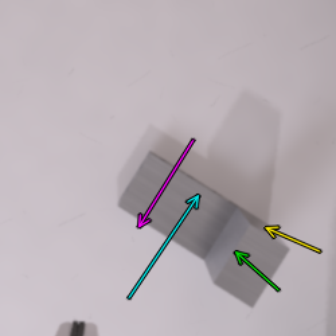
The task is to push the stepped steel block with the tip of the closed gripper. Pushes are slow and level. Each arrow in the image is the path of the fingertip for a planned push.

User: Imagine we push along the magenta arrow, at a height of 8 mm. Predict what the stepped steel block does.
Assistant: It slides, and turns counterclockwise by about 45° (seen from above).
